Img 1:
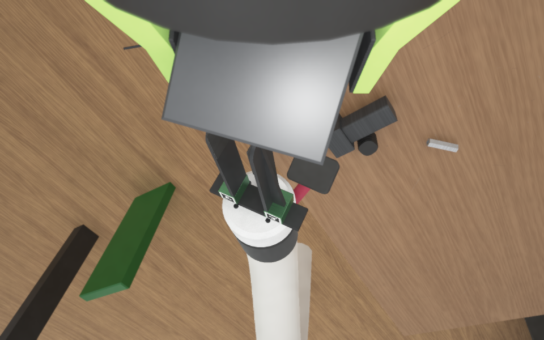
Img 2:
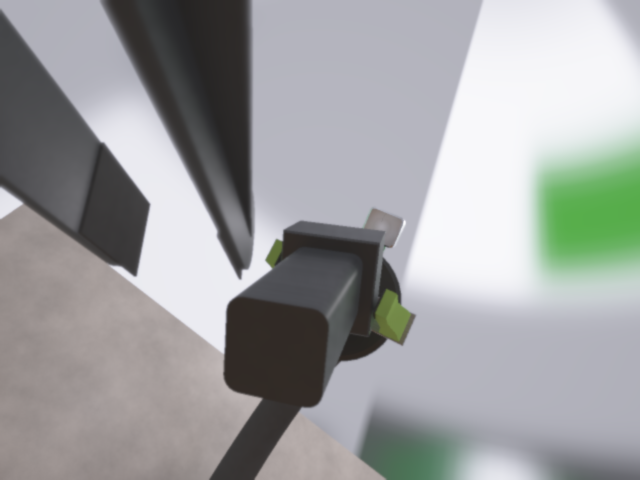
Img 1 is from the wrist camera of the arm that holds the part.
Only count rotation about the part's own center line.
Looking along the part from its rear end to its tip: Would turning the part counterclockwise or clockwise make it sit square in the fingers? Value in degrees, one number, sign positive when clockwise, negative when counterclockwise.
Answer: -15
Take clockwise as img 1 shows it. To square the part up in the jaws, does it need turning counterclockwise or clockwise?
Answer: Counterclockwise
